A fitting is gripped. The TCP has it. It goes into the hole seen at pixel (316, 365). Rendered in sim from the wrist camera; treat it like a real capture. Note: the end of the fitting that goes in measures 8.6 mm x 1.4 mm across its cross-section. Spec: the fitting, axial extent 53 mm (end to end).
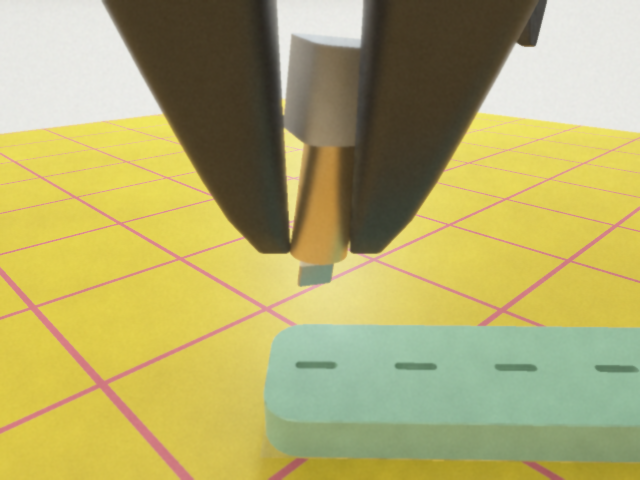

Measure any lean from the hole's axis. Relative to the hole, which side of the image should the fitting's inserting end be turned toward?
Right
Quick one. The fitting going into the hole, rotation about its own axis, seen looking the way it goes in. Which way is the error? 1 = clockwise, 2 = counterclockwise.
2
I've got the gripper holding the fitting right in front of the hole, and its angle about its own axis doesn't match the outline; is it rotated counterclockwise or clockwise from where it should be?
It's rotated 25° counterclockwise from where it should be.
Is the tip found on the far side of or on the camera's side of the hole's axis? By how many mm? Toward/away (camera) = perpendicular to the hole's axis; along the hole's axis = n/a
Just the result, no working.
10.0 mm to the far side
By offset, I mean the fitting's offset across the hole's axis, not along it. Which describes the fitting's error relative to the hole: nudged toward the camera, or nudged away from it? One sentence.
It's nudged away from the camera.
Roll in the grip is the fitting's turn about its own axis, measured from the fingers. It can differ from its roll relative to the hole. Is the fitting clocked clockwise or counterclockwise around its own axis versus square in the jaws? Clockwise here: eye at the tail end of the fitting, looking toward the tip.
counterclockwise
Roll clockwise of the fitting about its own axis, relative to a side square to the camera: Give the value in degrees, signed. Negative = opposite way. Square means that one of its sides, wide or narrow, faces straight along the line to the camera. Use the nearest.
-28
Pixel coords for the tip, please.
[314, 283]
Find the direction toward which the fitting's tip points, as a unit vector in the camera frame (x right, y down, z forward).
[-0.12, 0.89, 0.45]
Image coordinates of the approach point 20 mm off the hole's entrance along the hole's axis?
[315, 291]
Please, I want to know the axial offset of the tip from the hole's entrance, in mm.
15.8
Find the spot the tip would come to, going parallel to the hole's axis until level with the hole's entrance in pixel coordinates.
[314, 337]
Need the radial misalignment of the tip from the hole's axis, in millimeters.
10.0
